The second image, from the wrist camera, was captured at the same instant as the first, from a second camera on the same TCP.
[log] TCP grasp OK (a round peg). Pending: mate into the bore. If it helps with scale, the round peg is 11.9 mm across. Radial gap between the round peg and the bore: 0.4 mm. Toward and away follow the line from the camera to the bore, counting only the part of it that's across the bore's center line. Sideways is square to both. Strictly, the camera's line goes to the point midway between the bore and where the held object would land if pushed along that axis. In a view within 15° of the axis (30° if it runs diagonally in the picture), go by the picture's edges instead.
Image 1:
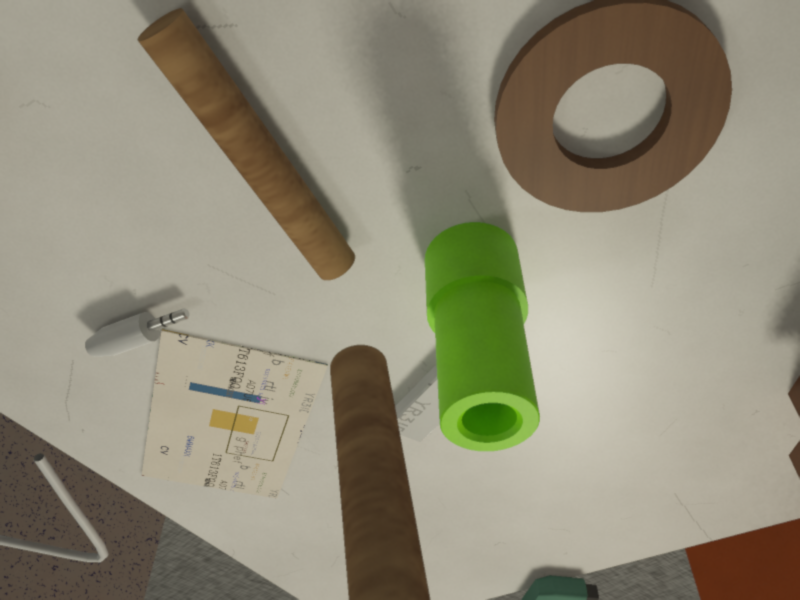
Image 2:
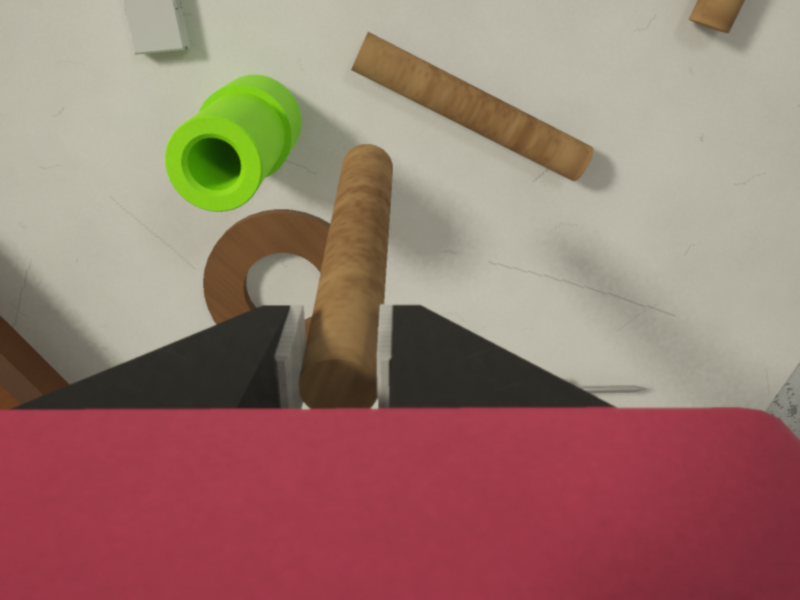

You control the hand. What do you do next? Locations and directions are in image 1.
Swing the round peg's back end 8 degrees left and 8 degrees away from the camera, pivoting on its leading end. Move the round peg 28.1 mm right and 23.6 mm away from the camera. Then slide it straight in.

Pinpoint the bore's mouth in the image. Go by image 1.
(489, 423)

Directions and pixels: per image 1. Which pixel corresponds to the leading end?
(358, 367)

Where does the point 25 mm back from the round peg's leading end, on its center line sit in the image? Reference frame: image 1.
(370, 457)

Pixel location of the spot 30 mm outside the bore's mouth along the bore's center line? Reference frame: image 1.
(503, 544)

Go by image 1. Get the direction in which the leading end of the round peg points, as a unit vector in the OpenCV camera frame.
[-0.13, -0.57, 0.81]

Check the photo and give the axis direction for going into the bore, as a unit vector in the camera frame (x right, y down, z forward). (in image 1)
[0.00, -0.68, 0.73]

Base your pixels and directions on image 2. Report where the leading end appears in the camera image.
(367, 167)

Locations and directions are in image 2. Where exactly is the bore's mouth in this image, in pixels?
(213, 165)

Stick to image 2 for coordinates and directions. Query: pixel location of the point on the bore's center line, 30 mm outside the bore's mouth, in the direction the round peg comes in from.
(177, 202)

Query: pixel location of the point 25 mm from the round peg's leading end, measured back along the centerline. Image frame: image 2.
(360, 220)

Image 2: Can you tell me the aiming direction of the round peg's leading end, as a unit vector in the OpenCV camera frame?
[0.02, -0.58, 0.81]

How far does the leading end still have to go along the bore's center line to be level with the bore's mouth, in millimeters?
2.5 mm

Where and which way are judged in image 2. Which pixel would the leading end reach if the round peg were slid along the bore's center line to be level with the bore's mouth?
(368, 165)

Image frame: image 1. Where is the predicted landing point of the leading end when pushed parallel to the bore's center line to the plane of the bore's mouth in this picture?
(359, 358)

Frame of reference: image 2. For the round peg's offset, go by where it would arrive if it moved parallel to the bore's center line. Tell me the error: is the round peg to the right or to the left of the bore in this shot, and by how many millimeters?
To the right, 31.0 millimeters

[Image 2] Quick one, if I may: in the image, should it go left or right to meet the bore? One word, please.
left
